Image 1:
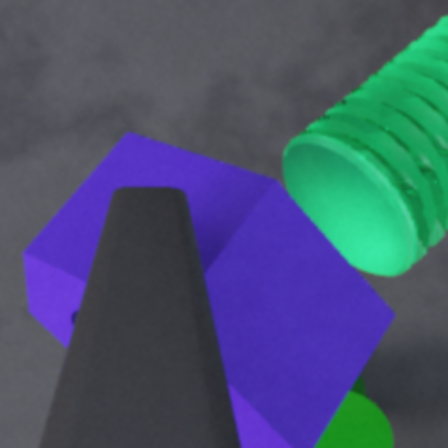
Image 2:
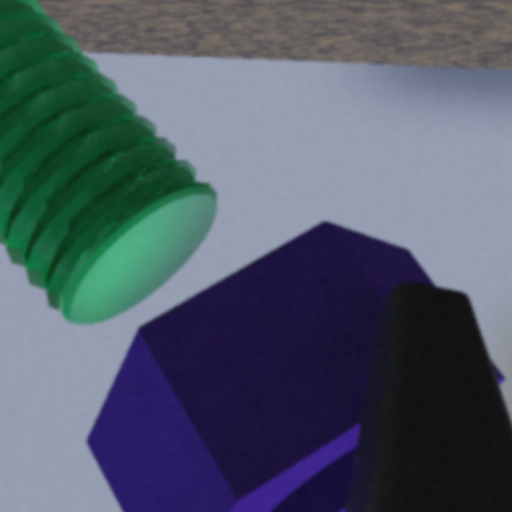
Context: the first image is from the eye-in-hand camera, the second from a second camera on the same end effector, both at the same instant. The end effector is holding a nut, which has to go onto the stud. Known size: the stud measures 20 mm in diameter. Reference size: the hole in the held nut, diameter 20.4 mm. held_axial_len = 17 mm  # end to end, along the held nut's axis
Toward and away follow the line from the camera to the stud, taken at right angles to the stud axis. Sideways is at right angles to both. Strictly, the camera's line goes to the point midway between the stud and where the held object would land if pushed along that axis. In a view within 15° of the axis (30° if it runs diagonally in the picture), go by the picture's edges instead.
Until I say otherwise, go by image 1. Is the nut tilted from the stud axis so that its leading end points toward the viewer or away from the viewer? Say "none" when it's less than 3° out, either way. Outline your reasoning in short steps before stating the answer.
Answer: If it were straight, the nut would be seen about 68° from end-on
It's seen about 67° from end-on
Its back end leans 68 - 67 = 1° toward the viewer, so its leading end points away from the viewer
So: none
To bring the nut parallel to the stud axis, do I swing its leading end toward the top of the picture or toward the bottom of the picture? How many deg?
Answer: 12° down
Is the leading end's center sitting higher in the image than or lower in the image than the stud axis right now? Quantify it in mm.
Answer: 3.6 mm higher
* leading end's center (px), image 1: [242, 252]
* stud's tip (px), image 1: [341, 209]
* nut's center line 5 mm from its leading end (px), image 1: [216, 286]
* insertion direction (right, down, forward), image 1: [0.74, -0.55, 0.38]
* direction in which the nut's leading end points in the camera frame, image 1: [0.58, -0.69, 0.43]
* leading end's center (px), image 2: [252, 338]
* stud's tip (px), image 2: [146, 260]
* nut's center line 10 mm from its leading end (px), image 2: [305, 421]
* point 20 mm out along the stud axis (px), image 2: [280, 408]
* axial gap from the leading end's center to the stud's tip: 12.6 mm
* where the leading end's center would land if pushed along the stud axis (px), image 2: [171, 250]
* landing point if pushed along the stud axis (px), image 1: [320, 186]
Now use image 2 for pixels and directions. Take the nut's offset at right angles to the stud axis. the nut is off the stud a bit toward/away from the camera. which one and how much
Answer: away, 2.5 mm
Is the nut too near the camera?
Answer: No
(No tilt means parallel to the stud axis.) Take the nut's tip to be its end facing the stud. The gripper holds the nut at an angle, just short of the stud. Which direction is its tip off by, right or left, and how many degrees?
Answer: Right, 9 degrees
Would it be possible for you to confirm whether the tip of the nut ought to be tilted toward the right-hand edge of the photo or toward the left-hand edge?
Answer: It ought to be tilted toward the left-hand edge.
